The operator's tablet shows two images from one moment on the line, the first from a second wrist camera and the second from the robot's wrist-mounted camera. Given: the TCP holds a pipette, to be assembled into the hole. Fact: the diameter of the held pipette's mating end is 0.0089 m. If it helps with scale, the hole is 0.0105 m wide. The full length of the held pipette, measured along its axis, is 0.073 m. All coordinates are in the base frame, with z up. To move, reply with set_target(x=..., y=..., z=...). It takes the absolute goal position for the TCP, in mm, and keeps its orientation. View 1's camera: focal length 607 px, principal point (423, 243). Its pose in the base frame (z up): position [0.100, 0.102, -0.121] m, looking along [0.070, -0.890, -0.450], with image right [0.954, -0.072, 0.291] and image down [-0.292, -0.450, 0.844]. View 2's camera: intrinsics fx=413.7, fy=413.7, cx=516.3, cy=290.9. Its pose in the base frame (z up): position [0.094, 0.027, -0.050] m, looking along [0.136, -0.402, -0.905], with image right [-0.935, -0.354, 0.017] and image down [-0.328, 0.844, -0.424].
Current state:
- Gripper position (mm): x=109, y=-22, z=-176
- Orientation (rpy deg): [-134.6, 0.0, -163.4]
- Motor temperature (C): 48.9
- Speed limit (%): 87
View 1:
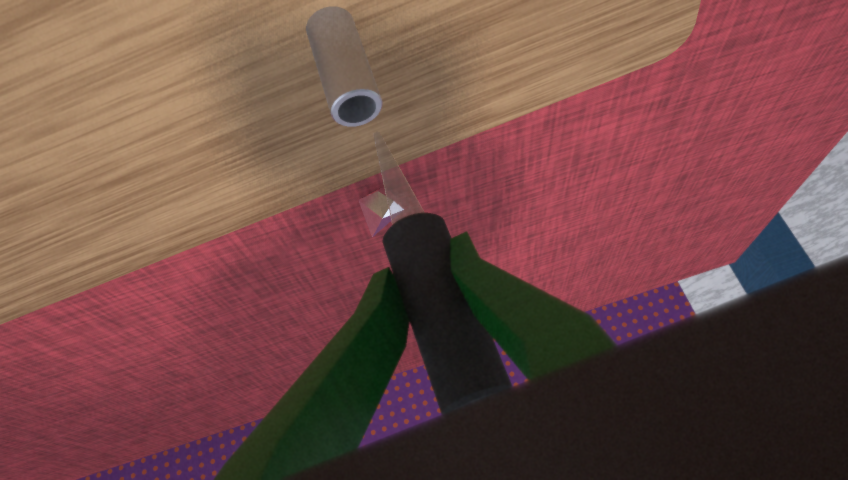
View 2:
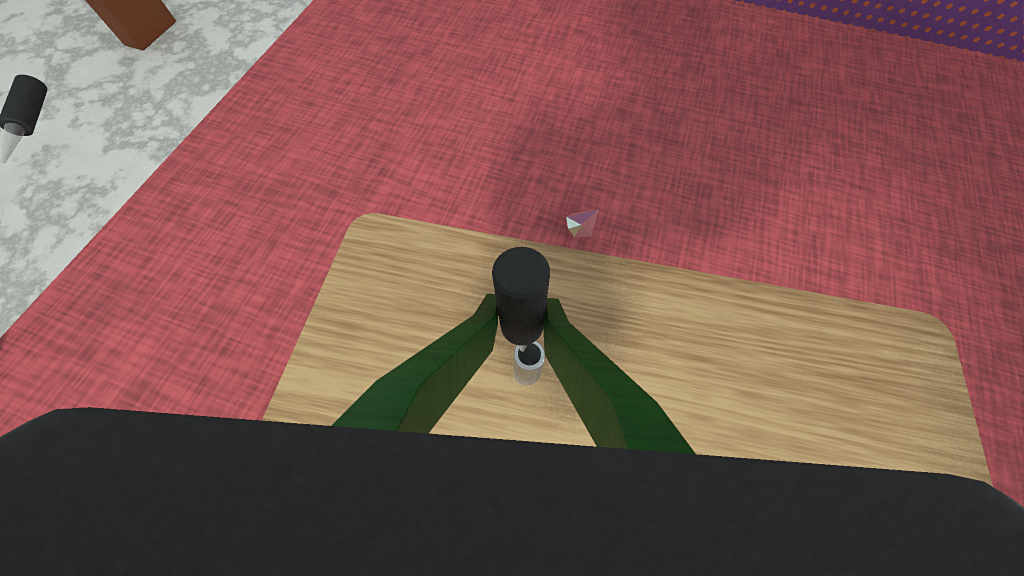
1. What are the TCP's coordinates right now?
x=109, y=-22, z=-176
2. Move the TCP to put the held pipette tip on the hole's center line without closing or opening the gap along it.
set_target(x=106, y=-25, z=-176)
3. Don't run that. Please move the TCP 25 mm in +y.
set_target(x=109, y=3, z=-176)
